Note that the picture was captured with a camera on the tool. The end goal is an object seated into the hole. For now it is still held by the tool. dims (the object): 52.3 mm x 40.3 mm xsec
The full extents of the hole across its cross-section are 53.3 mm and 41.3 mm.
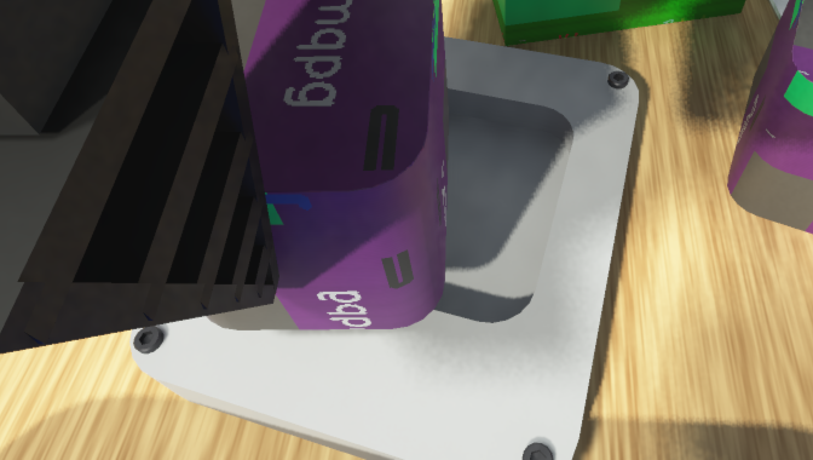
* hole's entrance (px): (457,187)
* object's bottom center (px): (336,190)
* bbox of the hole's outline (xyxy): [310, 81, 580, 333]
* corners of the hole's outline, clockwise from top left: (408,81), (580,112), (524,333), (310,276)
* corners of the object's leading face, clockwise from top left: (256,87), (449,84), (443,328), (187,331)
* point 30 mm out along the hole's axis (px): (445,84)
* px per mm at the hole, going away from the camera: 4.0
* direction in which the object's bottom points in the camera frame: [0.01, 0.59, 0.81]
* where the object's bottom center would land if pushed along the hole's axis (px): (351,225)
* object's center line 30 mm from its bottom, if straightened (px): (288,70)
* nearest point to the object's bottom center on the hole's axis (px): (452,150)
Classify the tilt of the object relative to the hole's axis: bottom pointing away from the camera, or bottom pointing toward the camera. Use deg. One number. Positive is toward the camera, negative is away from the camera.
-1.6
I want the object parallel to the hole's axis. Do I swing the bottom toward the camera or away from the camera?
toward
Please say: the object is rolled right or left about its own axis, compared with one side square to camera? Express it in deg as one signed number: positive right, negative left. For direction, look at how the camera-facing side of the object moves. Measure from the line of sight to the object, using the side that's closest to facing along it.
-23.0
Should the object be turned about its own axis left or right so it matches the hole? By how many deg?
left, 16.8 deg
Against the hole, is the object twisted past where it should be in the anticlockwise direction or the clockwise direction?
anticlockwise
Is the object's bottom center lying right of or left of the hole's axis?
left
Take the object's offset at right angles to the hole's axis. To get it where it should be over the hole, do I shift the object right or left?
right
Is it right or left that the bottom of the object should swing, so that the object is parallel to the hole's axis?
right
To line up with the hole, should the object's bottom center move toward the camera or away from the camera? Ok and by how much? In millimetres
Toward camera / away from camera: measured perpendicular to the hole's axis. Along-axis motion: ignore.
away, 2.7 mm
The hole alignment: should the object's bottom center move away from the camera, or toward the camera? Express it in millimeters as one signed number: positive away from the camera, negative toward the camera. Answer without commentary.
+2.7
